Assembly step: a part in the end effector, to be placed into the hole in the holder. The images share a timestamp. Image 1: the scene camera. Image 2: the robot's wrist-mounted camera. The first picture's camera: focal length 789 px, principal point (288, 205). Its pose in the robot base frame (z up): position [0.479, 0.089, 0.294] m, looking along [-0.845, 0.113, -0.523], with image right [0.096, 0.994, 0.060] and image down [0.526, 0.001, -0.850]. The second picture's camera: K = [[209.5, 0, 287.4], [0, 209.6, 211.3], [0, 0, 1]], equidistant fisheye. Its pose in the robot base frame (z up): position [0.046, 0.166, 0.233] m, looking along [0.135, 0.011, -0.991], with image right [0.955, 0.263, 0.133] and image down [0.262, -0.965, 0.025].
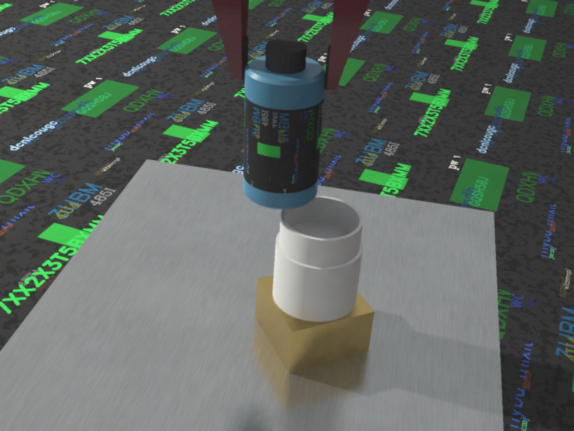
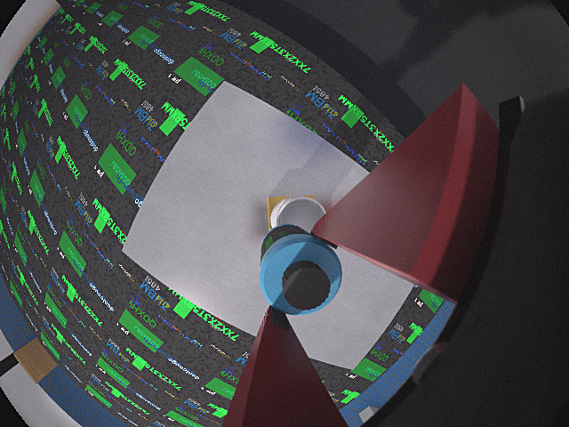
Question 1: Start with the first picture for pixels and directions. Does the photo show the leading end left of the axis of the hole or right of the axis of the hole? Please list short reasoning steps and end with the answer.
Leading end at (280, 192), hole at (321, 217)
Gap along the axis ≈ 10.9 mm
Pushed straight in, it lands at (279, 207)
Its miss has a component of 43.3 px left
Scale that way ≈ 1.67 px/mm
Offset = 43.3 / 1.67 = 25.9 mm
Answer: Left
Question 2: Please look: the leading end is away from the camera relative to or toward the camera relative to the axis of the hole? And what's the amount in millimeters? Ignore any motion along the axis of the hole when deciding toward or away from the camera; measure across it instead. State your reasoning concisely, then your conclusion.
The first picture: leading end at (280, 192), hole at (321, 217)
The second picture: leading end at (286, 248), hole at (302, 223)
Let g be the gap along the axis, d the offset away from the first picture's camera, and s the offset to the right in the first picture
s ≈ -25.9 mm
In the first picture it looks 12.3 mm out along the axis: 0.85 g + 0.53 d + 0.02 s = 12.3
In the second picture it looks -5.1 mm out along the axis: 0.22 g - 0.97 d + 0.04 s = -5.1
Solving: g = 10.9 mm, d = 6.7 mm
Answer: 6.7 mm away
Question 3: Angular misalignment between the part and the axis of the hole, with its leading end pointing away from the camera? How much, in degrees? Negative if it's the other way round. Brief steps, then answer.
If it were straight, the part would be seen about 59° from end-on
It's seen about 60° from end-on
Its back end leans 60 - 59 = 1° away from the camera, so its leading end points toward the camera
Answer: -1
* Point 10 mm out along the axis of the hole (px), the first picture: (323, 202)
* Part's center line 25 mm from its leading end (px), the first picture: (281, 154)
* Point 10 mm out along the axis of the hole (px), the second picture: (305, 224)
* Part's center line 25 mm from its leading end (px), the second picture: (290, 255)
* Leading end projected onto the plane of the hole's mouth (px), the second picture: (285, 246)
